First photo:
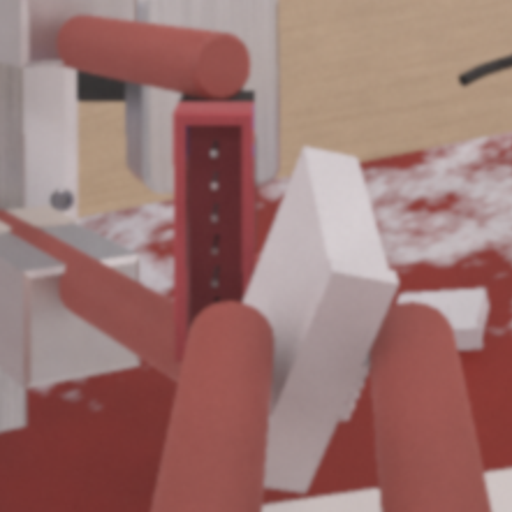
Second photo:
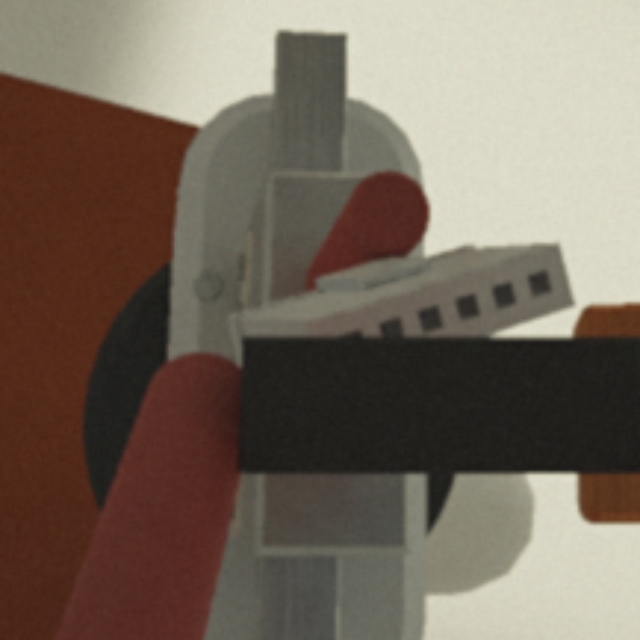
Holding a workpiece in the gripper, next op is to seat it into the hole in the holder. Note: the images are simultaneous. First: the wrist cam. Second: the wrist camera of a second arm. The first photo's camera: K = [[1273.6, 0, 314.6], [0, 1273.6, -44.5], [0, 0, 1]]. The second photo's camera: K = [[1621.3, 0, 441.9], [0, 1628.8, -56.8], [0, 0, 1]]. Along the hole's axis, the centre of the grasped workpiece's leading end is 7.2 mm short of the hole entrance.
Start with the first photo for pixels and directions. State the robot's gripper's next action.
Swing the workpiece's rear end 5 deg left and 25 deg up in the image, pivoting on its leading end. Turn it 17 deg counterclockwise, as seen from its rear end. Shift the workpiece 9.8 mm left and 0.7 mm down in the image. Then slide it straight in.

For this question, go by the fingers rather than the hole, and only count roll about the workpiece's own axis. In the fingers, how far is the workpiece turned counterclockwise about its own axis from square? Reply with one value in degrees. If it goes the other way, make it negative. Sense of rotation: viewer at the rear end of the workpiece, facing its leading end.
-19
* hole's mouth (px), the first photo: (214, 237)
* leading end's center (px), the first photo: (292, 244)
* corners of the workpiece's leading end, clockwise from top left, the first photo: (303, 144), (356, 156), (282, 337), (231, 328)
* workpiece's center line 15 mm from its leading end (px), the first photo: (308, 330)
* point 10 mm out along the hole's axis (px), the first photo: (210, 257)
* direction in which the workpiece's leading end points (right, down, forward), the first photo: [-0.13, -0.43, 0.89]
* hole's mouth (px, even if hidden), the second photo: (442, 414)
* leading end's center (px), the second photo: (449, 313)
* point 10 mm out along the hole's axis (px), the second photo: (442, 418)
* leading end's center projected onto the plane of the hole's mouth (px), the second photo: (449, 305)
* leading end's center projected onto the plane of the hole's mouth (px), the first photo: (291, 231)

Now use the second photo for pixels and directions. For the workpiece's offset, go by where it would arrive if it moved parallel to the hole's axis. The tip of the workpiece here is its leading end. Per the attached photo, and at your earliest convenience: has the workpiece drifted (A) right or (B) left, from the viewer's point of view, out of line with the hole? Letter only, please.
A

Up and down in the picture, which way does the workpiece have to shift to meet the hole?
Down
